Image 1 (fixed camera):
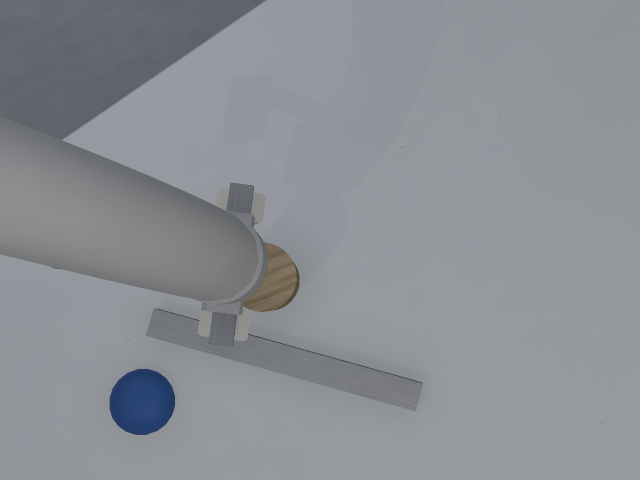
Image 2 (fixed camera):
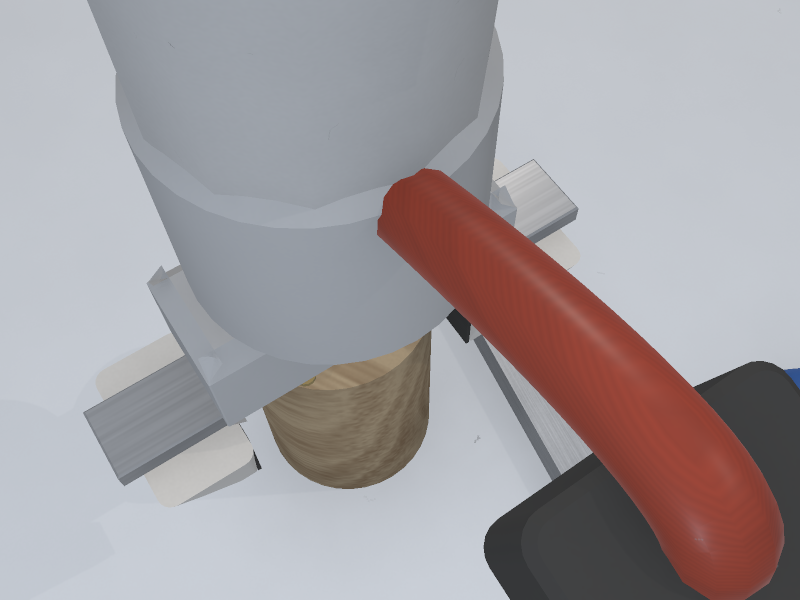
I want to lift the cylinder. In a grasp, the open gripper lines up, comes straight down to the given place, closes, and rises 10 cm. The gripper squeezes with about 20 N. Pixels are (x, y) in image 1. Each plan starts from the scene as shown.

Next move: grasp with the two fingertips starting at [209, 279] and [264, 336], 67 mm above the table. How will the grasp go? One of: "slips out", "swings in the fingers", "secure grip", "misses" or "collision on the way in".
slips out

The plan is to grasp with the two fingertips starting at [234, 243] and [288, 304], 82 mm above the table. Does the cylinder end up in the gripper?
Yes

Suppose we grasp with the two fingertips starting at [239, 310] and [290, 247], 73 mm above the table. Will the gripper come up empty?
No

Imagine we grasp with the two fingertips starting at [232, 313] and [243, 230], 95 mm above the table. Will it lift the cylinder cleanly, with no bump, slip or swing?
No

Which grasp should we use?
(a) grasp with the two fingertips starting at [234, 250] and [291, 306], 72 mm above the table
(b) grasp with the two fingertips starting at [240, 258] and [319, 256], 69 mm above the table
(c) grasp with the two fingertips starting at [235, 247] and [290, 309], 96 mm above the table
(a)

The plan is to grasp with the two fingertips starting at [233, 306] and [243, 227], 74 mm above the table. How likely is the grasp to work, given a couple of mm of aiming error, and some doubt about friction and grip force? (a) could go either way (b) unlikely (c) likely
a

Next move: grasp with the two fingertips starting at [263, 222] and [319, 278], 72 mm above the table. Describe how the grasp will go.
It slips out as the fingers close.

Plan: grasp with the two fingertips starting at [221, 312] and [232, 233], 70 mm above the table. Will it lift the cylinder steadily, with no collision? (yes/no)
no

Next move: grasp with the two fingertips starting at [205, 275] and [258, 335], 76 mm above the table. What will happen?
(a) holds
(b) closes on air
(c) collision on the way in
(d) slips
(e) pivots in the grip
d
